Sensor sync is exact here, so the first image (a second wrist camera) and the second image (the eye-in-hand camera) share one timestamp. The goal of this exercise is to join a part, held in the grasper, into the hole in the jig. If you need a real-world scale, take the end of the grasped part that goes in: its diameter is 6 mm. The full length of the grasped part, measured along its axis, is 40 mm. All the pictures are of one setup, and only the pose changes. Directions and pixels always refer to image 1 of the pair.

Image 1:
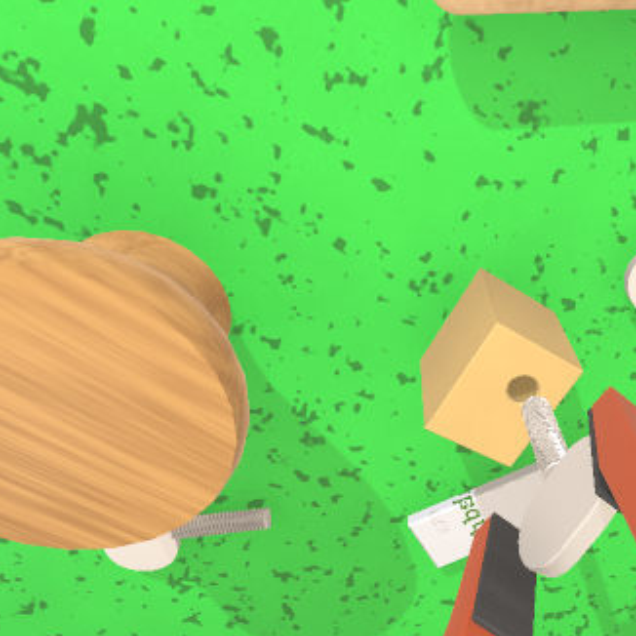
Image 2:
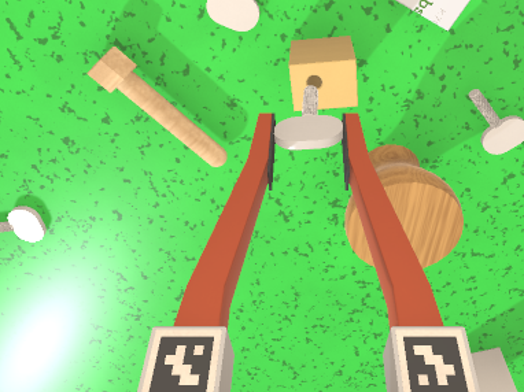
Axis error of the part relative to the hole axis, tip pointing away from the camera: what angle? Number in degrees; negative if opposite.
2
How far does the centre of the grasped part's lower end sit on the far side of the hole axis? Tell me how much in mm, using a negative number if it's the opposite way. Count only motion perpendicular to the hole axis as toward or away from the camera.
-0.8
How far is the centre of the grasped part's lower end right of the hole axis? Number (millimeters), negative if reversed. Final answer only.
1.3
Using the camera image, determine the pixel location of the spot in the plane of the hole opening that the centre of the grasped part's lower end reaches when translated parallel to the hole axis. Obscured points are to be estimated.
[528, 385]

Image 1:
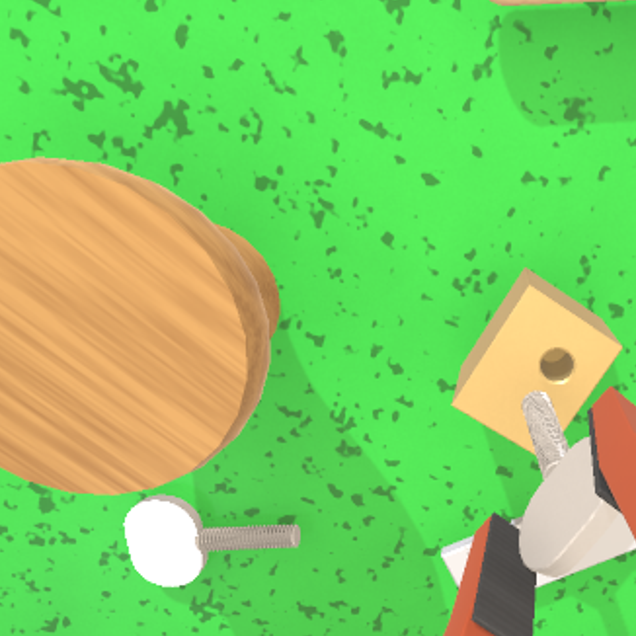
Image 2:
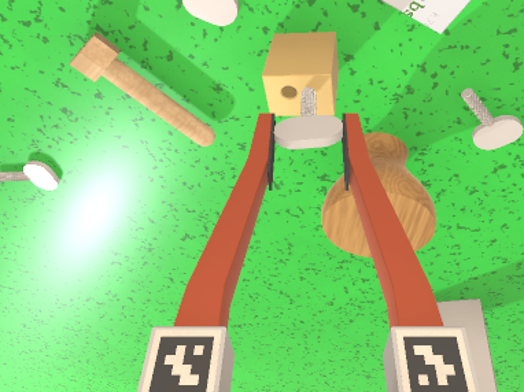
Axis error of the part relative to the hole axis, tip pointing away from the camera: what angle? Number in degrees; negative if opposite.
-15
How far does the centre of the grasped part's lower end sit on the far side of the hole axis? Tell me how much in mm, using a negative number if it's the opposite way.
6.2
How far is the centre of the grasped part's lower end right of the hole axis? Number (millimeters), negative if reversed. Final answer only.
-5.5
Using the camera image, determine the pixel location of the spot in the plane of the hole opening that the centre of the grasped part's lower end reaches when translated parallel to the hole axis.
[535, 401]

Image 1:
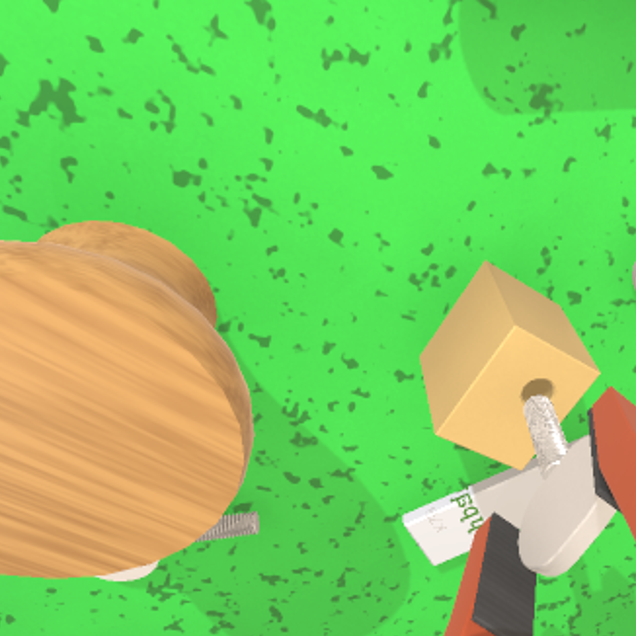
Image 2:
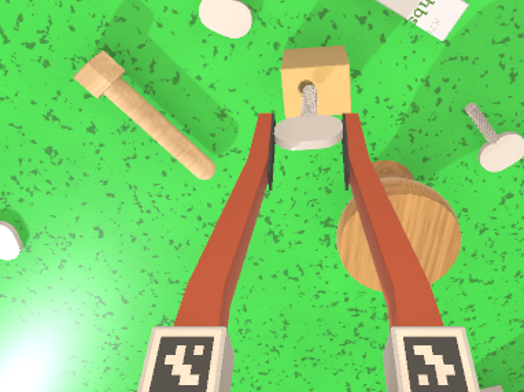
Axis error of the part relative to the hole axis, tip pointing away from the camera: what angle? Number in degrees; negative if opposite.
7
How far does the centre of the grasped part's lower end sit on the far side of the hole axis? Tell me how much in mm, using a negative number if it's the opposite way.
0.5
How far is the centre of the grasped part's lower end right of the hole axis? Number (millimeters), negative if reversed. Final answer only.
-1.2
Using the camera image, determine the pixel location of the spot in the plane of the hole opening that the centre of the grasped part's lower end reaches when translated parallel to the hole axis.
[534, 398]

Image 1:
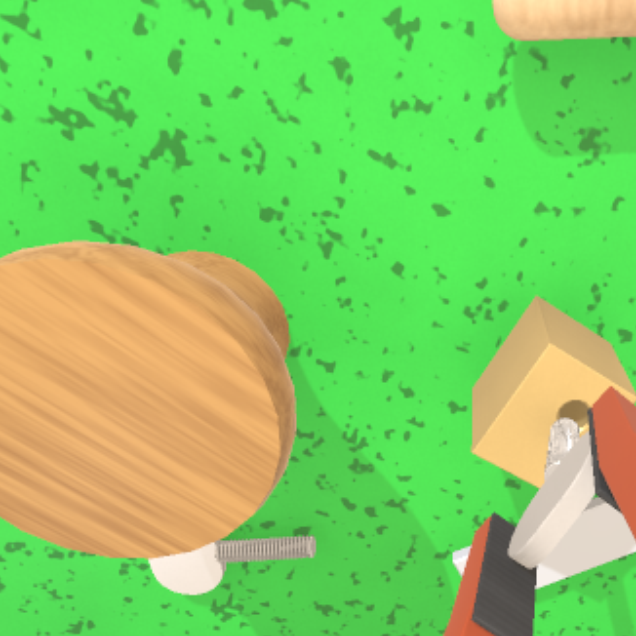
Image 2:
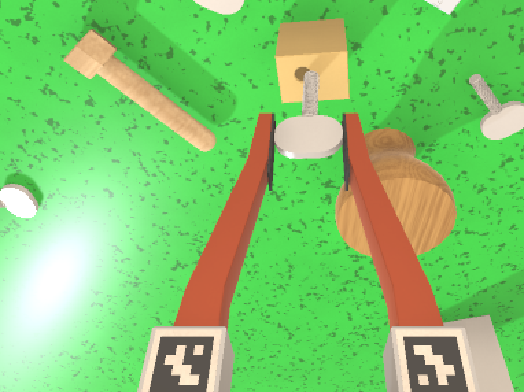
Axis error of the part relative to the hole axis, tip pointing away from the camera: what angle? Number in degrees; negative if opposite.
11
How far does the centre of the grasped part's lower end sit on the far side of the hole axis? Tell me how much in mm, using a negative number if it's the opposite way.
2.1
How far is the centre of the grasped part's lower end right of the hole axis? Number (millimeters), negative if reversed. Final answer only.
-2.7
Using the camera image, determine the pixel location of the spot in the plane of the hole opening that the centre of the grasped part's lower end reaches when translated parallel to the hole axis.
[564, 428]

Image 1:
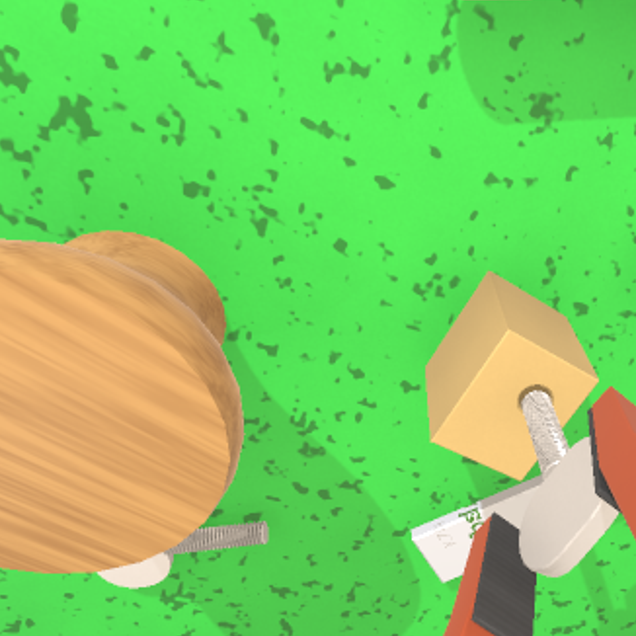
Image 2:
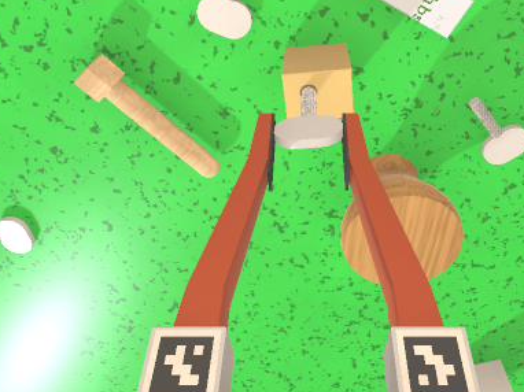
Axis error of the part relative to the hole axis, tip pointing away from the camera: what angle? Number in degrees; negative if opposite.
0
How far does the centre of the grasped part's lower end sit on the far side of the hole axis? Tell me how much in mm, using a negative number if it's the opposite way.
0.0
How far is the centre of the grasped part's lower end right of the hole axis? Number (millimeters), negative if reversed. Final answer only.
0.0
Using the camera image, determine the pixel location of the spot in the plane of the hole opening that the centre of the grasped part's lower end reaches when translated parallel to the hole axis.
[535, 401]
